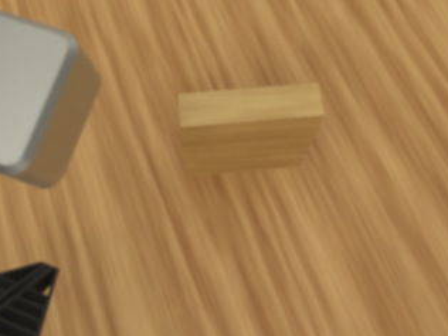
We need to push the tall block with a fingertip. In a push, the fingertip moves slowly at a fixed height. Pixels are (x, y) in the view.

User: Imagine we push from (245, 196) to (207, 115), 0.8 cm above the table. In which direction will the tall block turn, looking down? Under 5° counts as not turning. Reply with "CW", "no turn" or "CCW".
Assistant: CW
